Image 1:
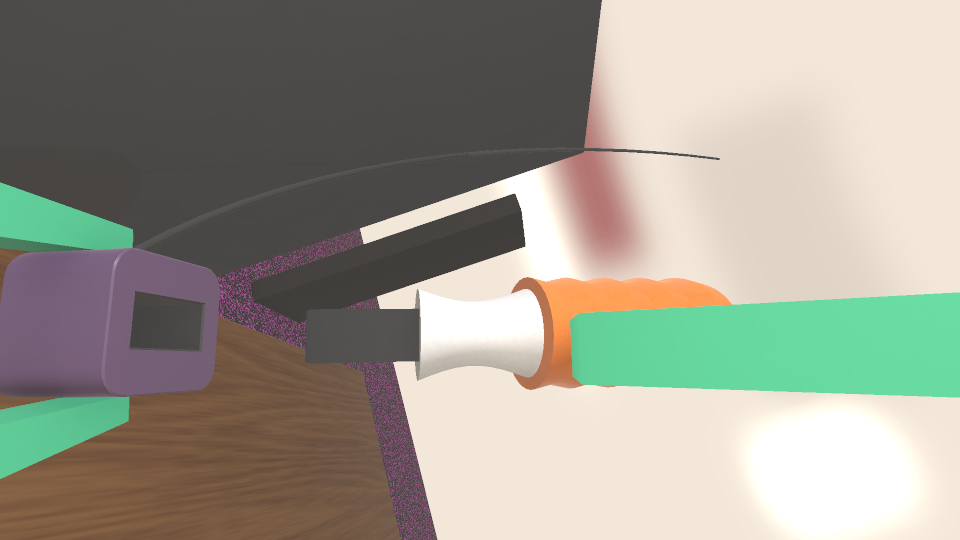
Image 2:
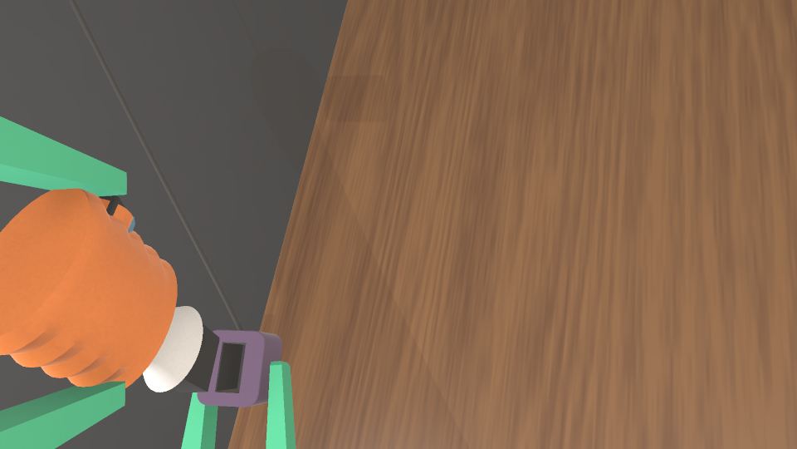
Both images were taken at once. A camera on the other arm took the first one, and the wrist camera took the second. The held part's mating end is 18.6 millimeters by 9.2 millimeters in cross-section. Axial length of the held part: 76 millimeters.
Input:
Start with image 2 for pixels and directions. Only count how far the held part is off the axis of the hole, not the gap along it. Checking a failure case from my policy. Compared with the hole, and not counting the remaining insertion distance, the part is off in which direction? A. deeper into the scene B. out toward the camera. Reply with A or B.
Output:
B
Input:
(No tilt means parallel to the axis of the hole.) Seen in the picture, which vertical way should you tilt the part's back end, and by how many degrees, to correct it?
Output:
Down, 16.4°
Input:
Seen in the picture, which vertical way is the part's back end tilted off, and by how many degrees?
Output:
Up, 16.4°
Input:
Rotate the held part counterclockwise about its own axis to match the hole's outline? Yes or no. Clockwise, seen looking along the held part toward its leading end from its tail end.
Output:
no
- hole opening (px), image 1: (171, 323)
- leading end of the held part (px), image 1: (313, 335)
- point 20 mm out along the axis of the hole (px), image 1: (269, 321)
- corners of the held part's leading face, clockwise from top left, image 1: (306, 310), (320, 313), (319, 356), (305, 362)
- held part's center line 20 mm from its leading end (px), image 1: (420, 334)
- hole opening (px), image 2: (230, 367)
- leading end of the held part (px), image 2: (201, 365)
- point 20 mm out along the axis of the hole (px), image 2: (205, 367)
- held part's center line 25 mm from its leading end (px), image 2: (164, 340)
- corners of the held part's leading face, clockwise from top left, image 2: (196, 340), (219, 339), (208, 391), (182, 391)
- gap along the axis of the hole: 28.4 mm
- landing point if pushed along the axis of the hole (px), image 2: (237, 364)
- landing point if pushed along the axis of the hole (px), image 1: (173, 339)
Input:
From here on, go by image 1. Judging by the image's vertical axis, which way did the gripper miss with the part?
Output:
Down
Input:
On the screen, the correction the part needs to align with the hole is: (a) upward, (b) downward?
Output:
(a) upward
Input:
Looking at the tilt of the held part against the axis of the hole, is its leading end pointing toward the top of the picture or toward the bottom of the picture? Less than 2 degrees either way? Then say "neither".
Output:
neither
